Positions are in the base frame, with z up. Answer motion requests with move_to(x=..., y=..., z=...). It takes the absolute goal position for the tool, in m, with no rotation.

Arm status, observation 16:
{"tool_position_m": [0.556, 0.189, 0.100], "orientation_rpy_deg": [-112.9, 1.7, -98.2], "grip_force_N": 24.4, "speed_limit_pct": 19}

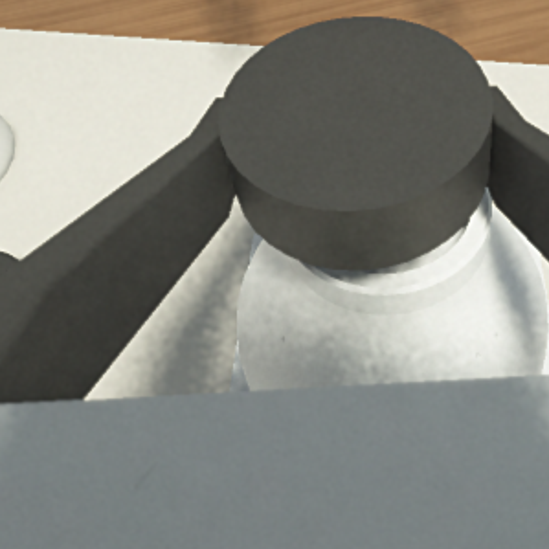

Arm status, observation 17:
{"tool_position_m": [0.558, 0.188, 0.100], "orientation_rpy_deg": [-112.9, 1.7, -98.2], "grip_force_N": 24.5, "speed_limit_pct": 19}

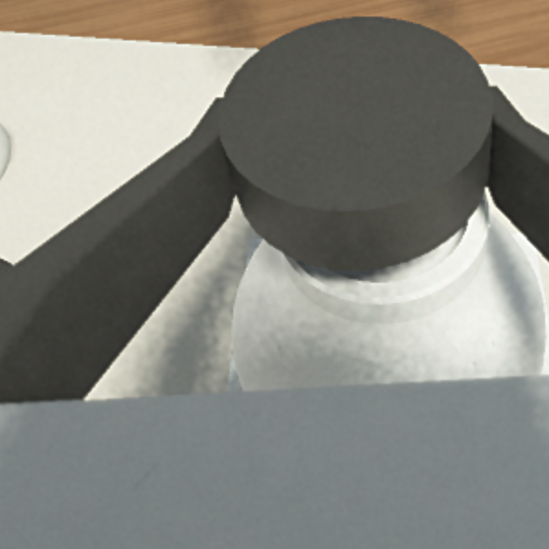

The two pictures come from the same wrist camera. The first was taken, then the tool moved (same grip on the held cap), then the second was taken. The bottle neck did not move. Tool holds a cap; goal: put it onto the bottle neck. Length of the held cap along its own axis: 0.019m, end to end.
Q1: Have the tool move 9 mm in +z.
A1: move_to(x=0.558, y=0.188, z=0.109)
